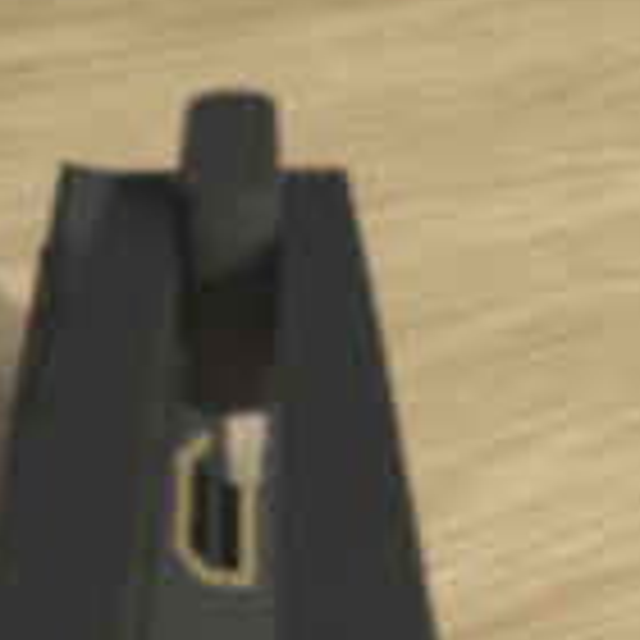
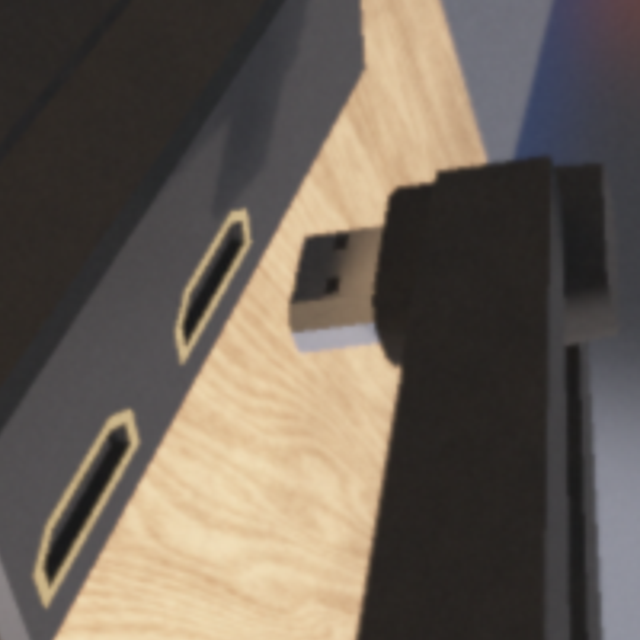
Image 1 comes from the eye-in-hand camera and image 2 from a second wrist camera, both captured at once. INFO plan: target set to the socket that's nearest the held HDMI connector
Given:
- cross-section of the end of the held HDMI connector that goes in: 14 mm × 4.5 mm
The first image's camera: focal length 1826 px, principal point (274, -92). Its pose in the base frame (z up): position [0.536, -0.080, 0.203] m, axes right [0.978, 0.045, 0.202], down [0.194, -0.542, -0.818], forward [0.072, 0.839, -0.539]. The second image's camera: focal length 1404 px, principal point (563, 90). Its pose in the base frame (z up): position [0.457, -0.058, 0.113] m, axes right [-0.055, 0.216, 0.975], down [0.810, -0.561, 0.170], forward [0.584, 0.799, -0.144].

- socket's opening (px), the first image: (215, 505)
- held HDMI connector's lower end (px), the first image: (237, 435)
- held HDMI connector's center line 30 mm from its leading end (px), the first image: (229, 147)
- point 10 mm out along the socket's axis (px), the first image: (236, 435)
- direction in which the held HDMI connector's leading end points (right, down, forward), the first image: [0.02, 0.94, 0.35]
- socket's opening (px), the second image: (213, 275)
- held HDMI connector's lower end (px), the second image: (301, 285)
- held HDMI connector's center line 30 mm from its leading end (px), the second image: (603, 246)
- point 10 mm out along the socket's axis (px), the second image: (310, 295)
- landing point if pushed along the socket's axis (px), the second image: (219, 269)
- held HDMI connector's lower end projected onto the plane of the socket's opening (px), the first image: (220, 495)
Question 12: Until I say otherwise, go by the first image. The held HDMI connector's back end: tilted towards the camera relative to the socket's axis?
no
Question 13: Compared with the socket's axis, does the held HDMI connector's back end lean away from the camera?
yes
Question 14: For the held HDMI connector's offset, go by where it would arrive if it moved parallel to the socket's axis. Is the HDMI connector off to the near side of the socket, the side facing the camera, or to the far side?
far
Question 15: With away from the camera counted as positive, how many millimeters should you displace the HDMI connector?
-1 mm
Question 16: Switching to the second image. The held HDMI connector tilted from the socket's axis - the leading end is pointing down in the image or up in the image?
down
